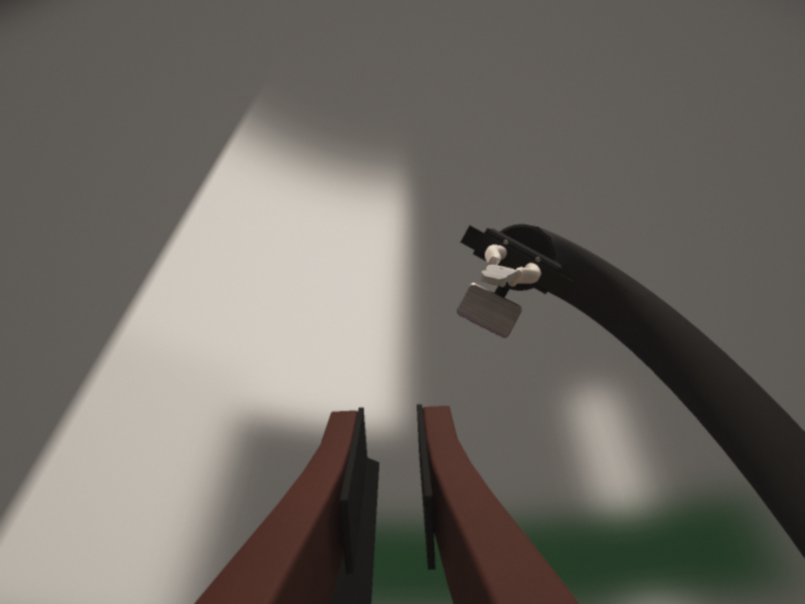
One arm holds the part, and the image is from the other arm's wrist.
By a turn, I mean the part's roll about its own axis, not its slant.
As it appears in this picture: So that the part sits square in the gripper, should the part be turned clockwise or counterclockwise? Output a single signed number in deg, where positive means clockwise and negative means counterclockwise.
16
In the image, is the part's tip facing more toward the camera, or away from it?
Toward
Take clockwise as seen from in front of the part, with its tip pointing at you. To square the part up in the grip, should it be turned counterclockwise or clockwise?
Clockwise
